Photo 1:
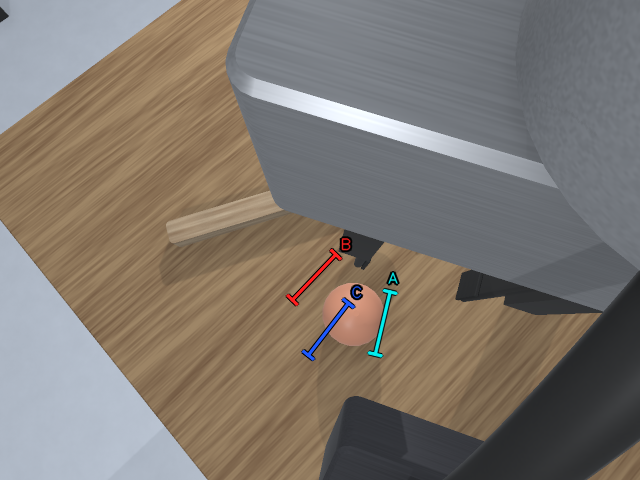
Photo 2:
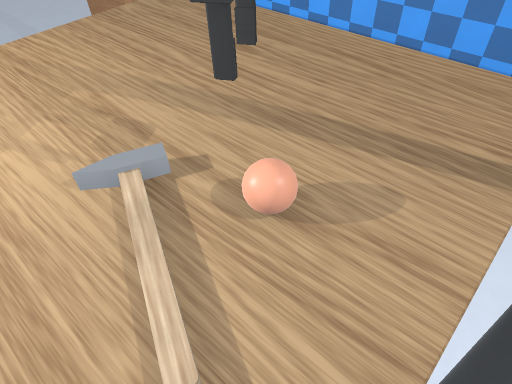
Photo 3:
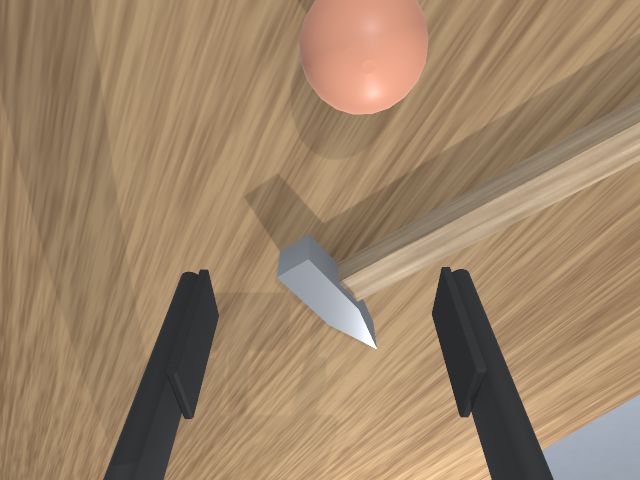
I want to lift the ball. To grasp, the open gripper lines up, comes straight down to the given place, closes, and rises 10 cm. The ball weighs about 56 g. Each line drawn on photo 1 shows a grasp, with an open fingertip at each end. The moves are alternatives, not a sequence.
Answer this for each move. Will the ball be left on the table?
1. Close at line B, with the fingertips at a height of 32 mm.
Yes.
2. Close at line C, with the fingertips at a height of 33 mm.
Yes.
